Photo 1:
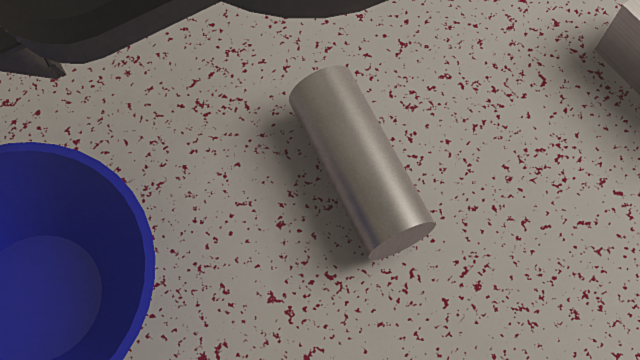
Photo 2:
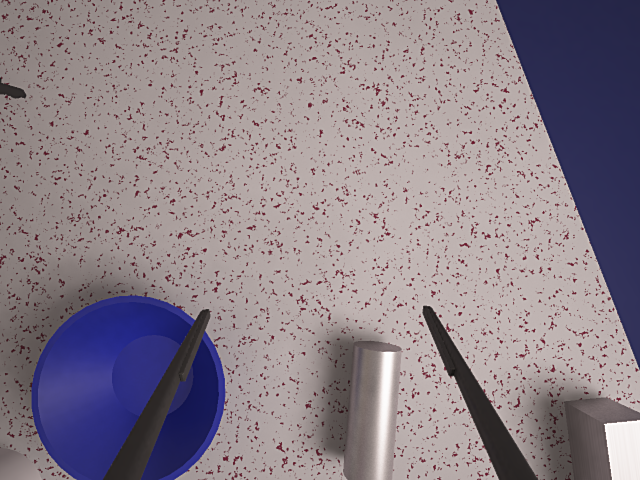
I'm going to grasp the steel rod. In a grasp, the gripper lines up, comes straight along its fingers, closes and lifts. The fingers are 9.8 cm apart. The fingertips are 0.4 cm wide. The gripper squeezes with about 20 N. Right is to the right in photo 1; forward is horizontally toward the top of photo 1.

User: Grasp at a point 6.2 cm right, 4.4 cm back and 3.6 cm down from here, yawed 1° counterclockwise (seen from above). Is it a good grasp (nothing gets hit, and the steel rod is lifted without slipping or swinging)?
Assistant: No
